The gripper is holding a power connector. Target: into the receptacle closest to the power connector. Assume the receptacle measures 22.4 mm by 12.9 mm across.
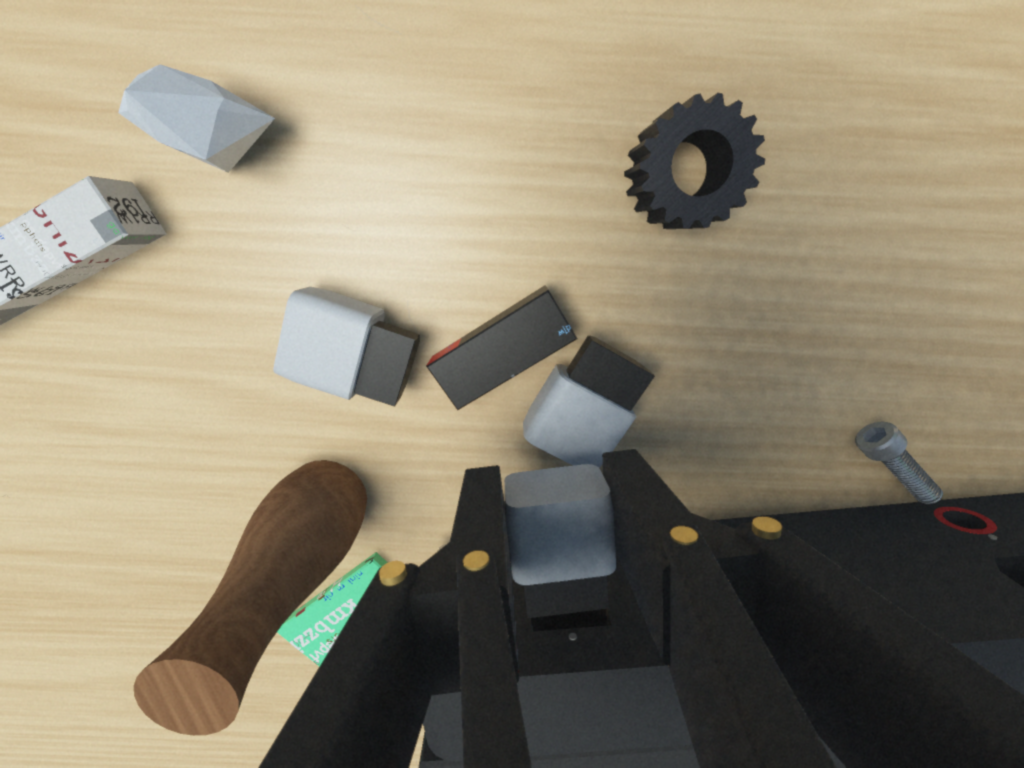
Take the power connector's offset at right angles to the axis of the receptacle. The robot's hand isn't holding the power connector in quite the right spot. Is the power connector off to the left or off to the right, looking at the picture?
It's off to the left.
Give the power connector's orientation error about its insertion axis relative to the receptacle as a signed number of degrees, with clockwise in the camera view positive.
-2.8°
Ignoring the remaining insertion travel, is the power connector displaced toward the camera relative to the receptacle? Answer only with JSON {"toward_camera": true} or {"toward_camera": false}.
{"toward_camera": true}
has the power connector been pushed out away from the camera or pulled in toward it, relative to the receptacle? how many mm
pulled in toward the camera, 2.4 mm
